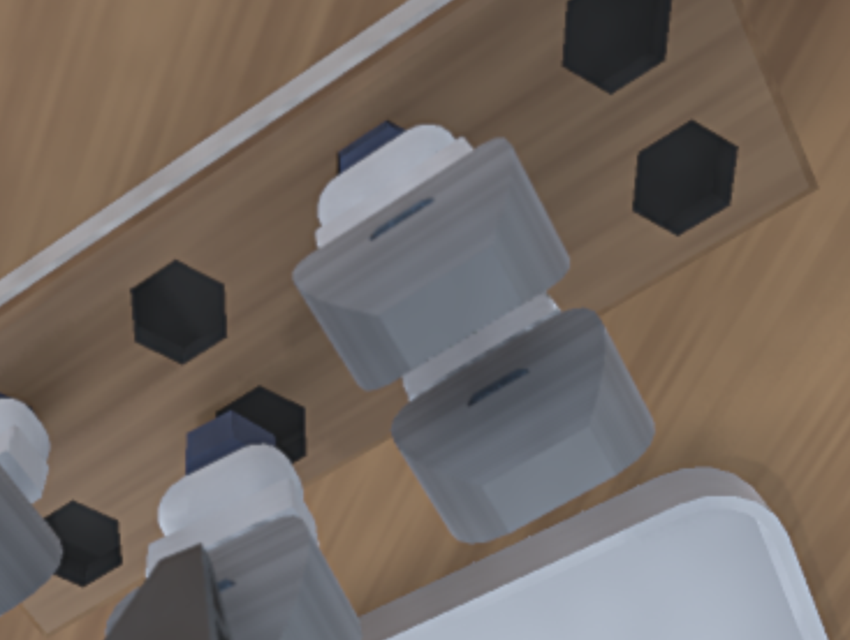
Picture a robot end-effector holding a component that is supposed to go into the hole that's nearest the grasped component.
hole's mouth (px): (261, 434)
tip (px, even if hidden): (229, 455)
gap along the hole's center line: 4.3 mm
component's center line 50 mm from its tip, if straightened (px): (233, 611)
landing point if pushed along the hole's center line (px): (229, 445)
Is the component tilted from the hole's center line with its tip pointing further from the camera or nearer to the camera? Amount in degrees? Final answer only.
0.0°
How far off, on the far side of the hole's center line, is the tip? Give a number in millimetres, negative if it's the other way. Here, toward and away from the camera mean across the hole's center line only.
1.6
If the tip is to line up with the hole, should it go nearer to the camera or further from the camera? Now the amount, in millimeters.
nearer, 1.6 mm
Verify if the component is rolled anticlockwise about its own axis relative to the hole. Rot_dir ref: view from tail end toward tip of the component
no
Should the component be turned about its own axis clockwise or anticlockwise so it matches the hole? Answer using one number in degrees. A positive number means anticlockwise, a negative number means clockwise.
5.0
